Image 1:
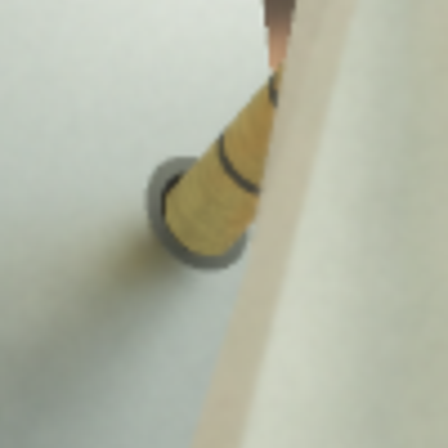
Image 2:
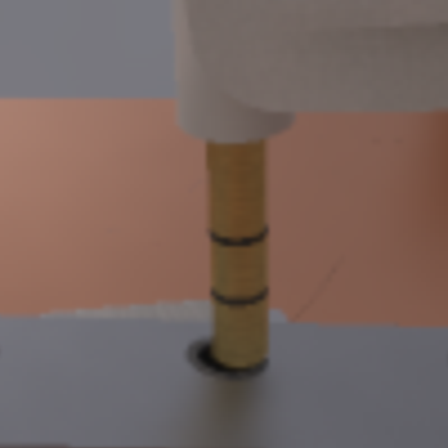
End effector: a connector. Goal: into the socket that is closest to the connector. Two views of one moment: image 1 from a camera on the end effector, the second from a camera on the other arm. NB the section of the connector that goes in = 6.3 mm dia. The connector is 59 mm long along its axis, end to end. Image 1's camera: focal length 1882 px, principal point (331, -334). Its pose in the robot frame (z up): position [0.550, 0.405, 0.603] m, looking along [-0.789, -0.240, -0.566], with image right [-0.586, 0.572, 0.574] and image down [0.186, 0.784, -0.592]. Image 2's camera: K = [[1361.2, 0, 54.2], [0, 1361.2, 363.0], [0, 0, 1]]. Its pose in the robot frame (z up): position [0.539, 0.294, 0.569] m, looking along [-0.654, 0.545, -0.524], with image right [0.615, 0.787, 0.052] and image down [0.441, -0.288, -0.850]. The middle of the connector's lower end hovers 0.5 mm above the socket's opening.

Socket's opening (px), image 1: (197, 212)
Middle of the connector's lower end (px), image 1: (194, 226)
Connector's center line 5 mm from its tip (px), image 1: (226, 190)
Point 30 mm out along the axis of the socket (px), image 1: (425, 30)
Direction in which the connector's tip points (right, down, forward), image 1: [-0.53, 0.70, 0.48]
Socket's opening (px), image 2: (226, 357)
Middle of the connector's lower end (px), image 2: (240, 358)
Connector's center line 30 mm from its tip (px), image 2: (236, 118)
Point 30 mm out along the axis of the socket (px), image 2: (260, 115)
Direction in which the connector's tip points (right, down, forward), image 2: [0.09, 0.83, 0.55]
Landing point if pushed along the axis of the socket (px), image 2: (240, 361)
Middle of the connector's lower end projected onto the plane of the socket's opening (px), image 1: (190, 229)
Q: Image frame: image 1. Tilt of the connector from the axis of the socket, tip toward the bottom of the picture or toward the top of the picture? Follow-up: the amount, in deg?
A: Down, 7 degrees
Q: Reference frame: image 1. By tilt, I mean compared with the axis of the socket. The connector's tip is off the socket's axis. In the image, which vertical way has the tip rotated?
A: Down
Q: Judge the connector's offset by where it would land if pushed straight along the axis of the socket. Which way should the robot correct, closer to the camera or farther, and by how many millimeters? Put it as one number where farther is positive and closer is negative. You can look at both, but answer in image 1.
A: +1.6 mm
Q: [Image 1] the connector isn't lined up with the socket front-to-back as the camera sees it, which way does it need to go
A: back, away from the camera
